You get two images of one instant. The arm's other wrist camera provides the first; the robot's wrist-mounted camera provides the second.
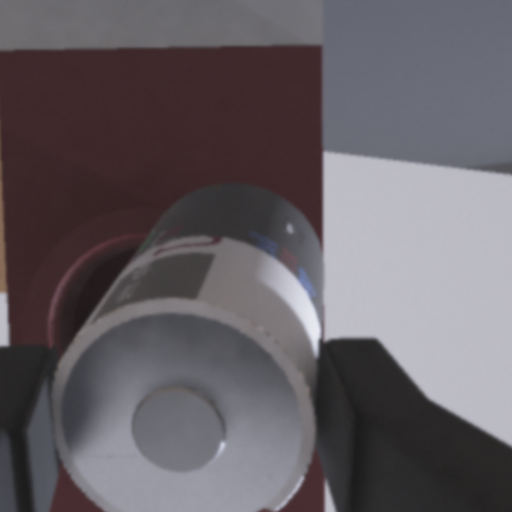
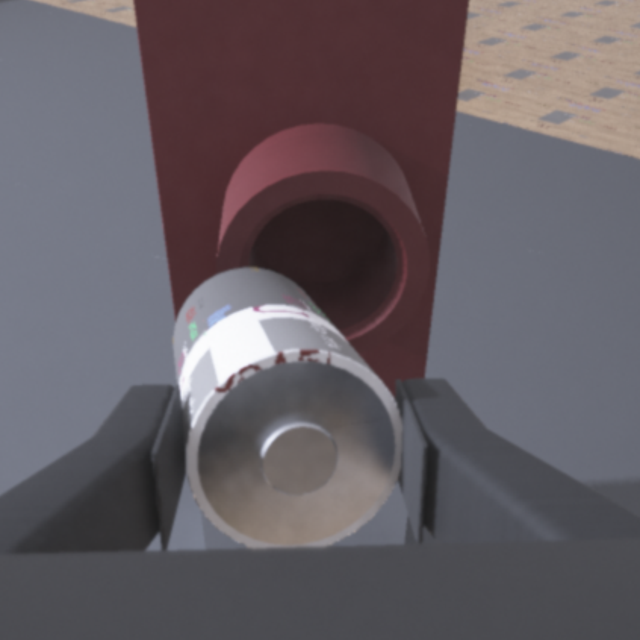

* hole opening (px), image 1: (144, 331)
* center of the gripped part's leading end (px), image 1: (233, 272)
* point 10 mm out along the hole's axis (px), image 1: (142, 335)
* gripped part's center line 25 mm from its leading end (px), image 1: (216, 321)
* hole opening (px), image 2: (323, 274)
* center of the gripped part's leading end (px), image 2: (248, 341)
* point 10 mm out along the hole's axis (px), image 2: (325, 297)
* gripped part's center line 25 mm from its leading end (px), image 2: (264, 378)
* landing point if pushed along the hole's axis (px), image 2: (249, 318)
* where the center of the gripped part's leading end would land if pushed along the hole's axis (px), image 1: (231, 272)

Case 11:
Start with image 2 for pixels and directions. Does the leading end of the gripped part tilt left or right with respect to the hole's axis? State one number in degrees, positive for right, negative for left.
-9

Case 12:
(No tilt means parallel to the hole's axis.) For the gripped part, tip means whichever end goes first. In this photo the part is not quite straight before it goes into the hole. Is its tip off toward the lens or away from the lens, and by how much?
Away from the lens, 17°

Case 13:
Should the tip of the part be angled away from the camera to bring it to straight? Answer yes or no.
no

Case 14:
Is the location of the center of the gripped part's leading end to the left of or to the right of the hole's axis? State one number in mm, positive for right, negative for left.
-16.9

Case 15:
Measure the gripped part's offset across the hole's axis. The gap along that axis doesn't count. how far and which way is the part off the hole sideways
16.9 mm left

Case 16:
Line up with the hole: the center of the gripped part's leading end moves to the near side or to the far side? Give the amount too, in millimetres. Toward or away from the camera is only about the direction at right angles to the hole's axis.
11.1 mm to the near side

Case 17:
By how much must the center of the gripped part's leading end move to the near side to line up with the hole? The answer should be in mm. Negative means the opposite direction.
11.1
